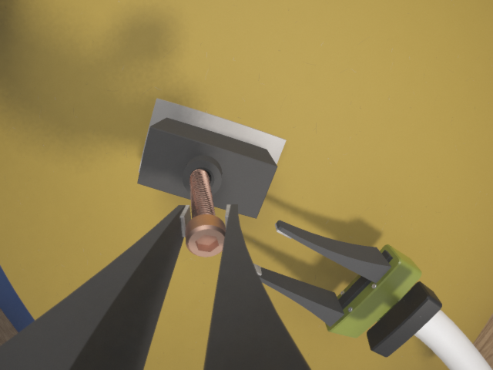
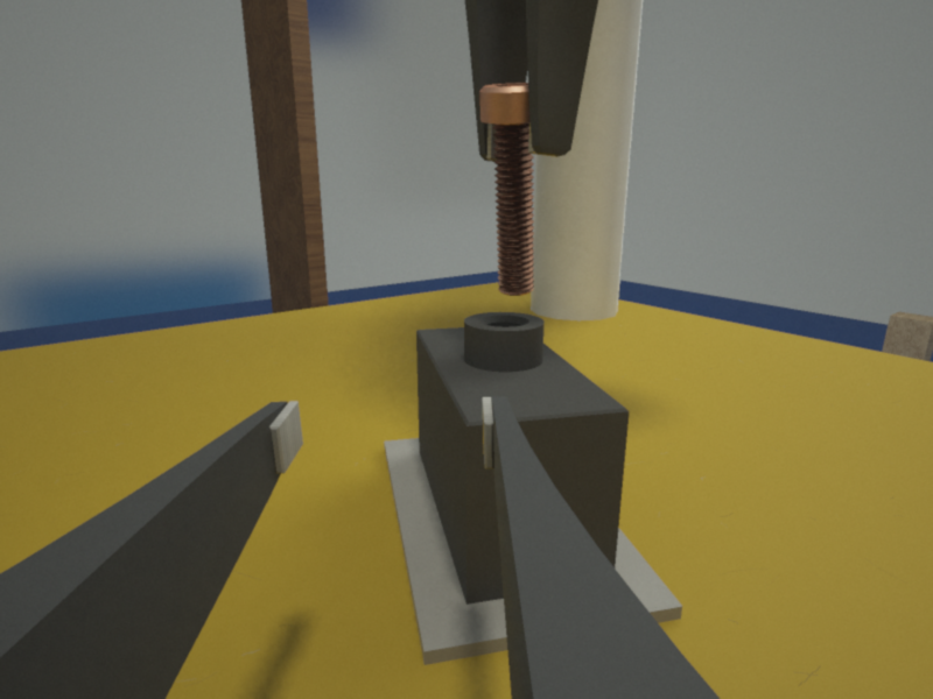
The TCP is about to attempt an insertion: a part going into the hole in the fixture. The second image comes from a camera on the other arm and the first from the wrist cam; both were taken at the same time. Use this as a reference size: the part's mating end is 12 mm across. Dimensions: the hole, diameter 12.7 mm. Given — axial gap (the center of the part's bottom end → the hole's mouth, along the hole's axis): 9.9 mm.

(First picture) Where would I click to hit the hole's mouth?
(201, 179)
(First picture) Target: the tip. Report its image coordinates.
(199, 177)
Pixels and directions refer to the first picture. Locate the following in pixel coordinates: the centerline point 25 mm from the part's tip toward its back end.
(201, 198)
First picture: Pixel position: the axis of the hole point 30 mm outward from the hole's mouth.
(197, 197)
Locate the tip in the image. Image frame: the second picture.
(516, 289)
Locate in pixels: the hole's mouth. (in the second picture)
(504, 320)
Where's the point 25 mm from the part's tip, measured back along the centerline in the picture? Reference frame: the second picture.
(514, 214)
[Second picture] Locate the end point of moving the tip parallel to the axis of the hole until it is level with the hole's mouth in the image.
(515, 318)
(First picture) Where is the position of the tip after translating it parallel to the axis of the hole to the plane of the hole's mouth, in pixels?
(200, 172)
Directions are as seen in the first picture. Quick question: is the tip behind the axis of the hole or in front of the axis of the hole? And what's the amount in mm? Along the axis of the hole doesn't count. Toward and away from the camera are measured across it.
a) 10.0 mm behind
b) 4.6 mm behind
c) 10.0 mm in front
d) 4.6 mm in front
d
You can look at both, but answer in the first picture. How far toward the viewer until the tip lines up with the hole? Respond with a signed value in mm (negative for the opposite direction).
-4.6
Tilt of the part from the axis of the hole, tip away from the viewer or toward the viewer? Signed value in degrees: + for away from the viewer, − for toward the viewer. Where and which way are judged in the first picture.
-6
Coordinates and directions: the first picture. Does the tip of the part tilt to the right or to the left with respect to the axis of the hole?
Left
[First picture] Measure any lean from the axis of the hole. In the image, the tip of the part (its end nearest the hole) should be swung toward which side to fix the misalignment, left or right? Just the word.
right
